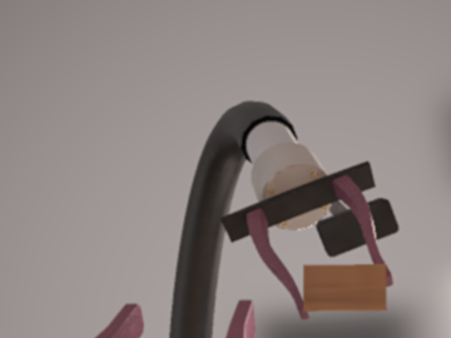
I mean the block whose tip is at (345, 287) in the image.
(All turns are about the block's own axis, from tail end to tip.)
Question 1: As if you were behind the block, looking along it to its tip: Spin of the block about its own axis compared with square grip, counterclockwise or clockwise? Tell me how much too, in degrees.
21 degrees counterclockwise
